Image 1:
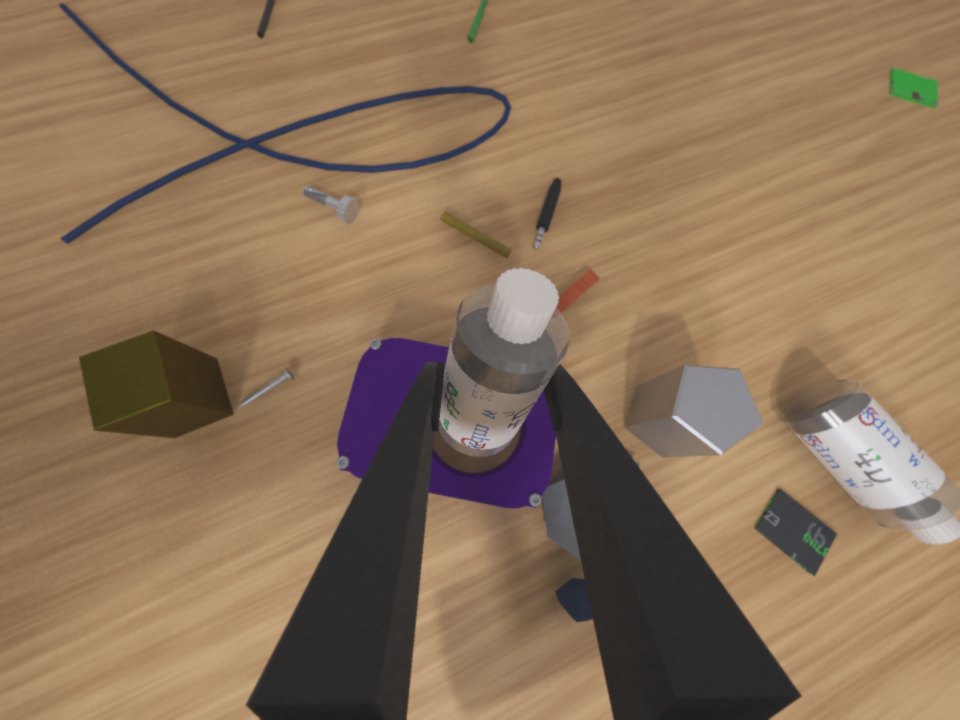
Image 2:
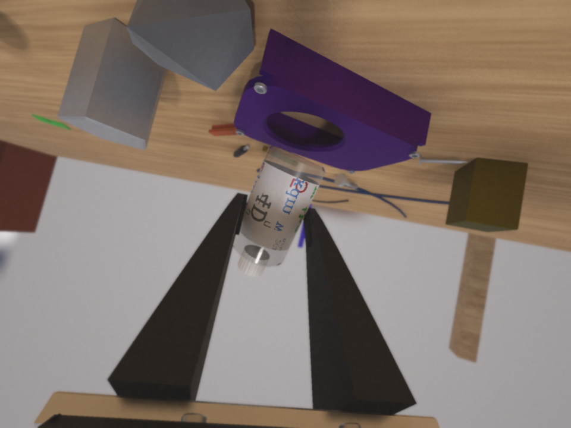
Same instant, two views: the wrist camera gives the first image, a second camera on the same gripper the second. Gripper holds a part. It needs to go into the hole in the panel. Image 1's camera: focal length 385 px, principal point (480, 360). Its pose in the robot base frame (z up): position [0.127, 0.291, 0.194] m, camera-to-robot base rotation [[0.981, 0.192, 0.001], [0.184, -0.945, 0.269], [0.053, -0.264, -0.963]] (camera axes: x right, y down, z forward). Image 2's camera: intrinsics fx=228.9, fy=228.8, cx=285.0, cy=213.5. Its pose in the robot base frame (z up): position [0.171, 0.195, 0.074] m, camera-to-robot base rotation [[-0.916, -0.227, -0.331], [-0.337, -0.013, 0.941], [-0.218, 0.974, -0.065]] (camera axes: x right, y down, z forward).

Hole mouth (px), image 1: (474, 423)
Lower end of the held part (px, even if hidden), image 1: (475, 419)
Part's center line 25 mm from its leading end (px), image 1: (488, 388)
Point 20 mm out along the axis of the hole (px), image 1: (476, 417)
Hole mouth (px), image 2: (303, 135)
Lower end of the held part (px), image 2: (298, 156)
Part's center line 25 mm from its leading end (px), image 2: (280, 197)
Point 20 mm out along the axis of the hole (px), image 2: (295, 170)
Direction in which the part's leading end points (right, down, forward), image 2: [0.39, -0.88, -0.26]
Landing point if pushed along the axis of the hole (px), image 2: (303, 135)
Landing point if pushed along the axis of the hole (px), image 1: (474, 422)

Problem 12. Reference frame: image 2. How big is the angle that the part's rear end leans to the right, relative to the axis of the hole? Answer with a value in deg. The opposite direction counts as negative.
-11.1

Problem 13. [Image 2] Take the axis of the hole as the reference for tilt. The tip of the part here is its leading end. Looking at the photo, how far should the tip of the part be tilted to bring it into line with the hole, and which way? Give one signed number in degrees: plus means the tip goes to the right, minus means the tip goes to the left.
-11.1°

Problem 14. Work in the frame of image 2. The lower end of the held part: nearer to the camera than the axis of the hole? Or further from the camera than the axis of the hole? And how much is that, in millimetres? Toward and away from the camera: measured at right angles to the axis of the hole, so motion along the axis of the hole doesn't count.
0.3 mm further

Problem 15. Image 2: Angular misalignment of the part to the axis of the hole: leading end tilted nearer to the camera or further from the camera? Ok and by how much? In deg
18.9 degrees nearer

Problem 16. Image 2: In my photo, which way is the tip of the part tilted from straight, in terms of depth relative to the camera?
Toward the camera

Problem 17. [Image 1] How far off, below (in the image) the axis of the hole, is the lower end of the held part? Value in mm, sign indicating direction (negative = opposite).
-0.3

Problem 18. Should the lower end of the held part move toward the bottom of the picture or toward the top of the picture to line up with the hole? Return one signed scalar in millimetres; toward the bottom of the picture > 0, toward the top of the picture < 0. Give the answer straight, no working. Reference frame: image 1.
+0.3

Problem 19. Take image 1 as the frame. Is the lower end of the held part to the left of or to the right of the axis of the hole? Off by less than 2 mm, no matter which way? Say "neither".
neither
